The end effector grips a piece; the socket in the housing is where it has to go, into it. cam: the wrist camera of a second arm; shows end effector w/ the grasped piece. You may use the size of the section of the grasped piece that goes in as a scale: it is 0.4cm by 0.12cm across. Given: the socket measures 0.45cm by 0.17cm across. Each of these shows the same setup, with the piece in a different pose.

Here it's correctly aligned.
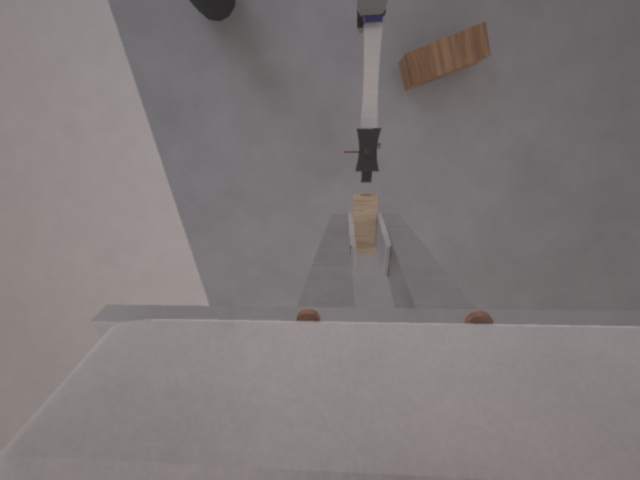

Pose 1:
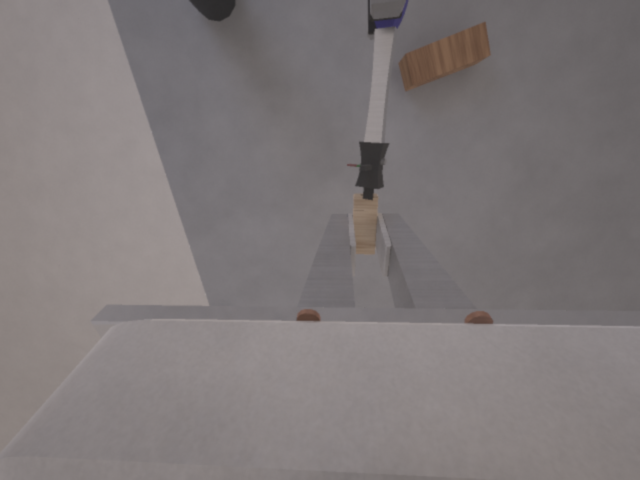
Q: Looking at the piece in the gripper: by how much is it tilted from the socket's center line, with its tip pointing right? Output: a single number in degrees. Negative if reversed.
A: -3

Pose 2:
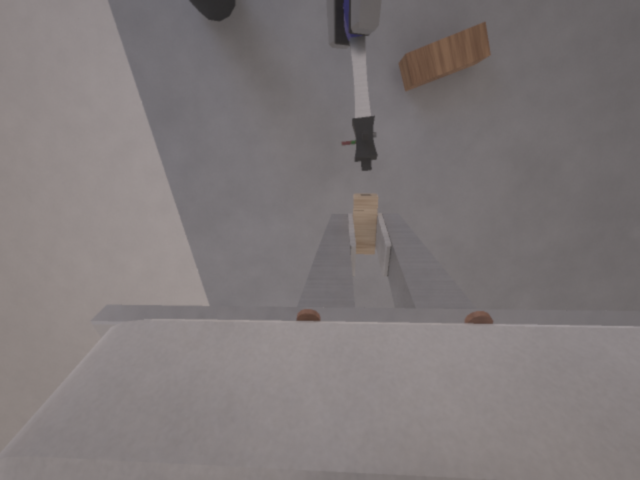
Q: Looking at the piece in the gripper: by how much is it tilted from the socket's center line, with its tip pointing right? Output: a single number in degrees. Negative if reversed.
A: +6

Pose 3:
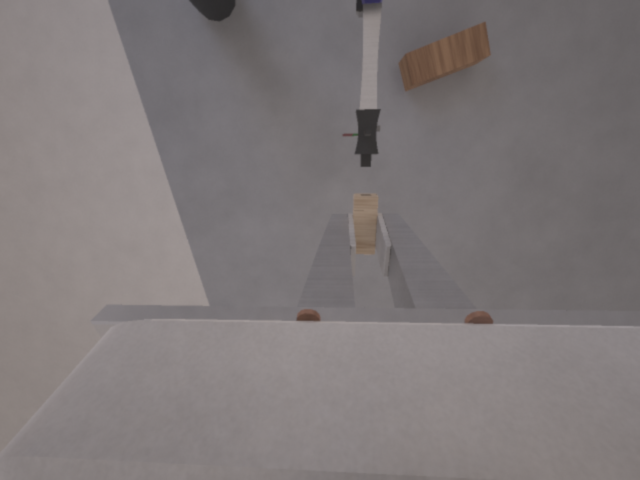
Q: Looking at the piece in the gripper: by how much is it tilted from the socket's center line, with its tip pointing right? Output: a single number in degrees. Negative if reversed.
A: 0

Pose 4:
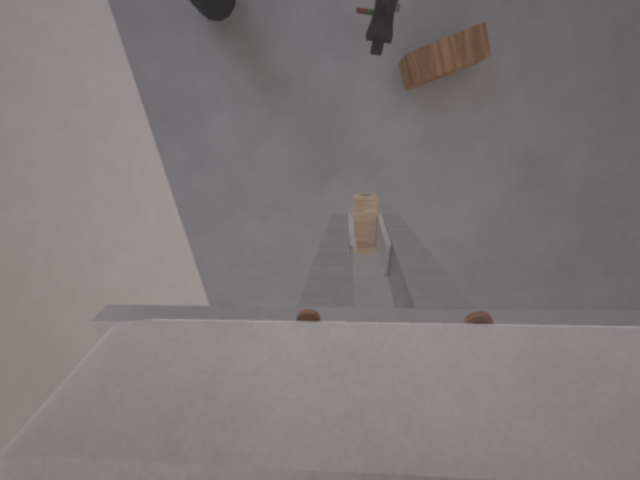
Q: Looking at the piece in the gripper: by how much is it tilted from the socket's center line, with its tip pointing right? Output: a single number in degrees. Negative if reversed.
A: -10

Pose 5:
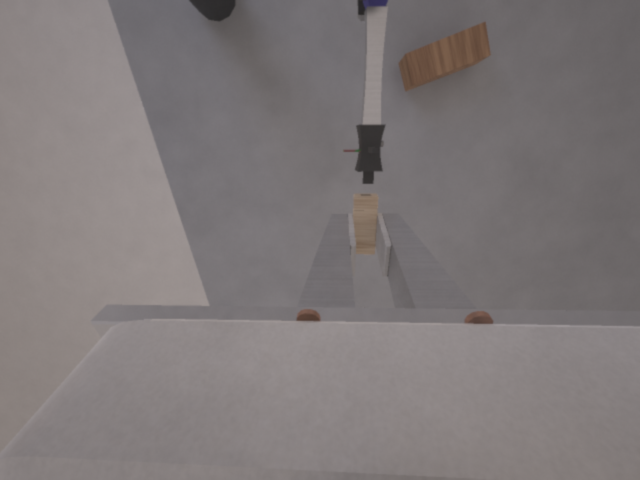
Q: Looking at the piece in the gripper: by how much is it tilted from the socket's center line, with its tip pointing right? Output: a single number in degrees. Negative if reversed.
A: 0

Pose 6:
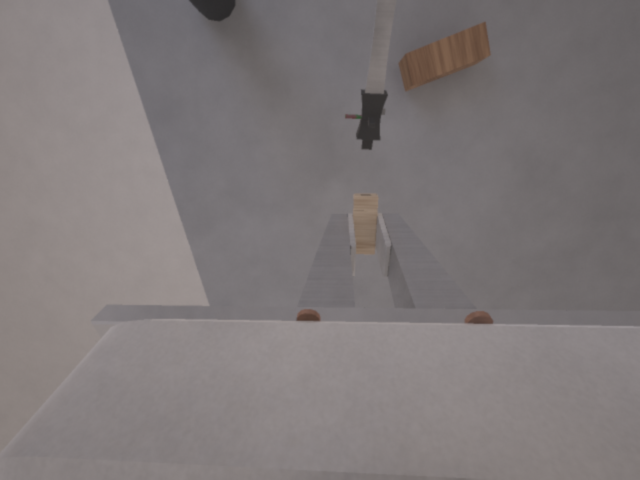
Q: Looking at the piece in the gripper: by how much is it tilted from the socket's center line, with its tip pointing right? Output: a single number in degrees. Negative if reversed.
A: -5
